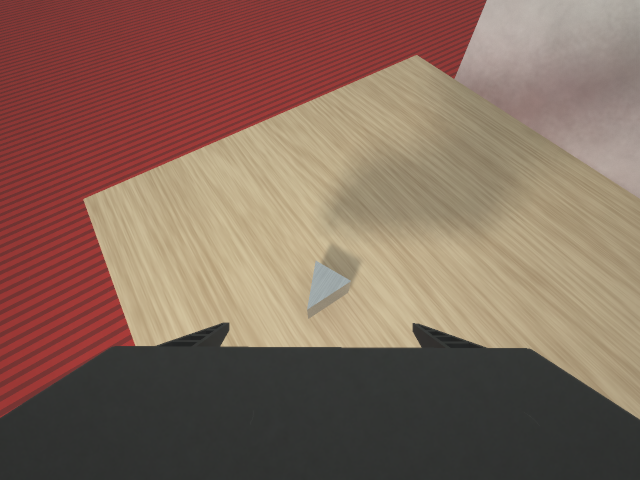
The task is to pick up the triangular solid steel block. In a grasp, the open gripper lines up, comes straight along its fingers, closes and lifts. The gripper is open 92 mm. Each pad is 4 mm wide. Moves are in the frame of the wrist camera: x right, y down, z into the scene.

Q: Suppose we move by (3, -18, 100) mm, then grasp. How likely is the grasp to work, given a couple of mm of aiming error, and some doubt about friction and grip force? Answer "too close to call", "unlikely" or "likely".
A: unlikely

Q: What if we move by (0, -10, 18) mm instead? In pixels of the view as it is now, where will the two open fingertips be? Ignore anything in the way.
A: (239, 298) and (402, 299)

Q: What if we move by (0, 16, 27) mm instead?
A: (243, 339) and (397, 340)
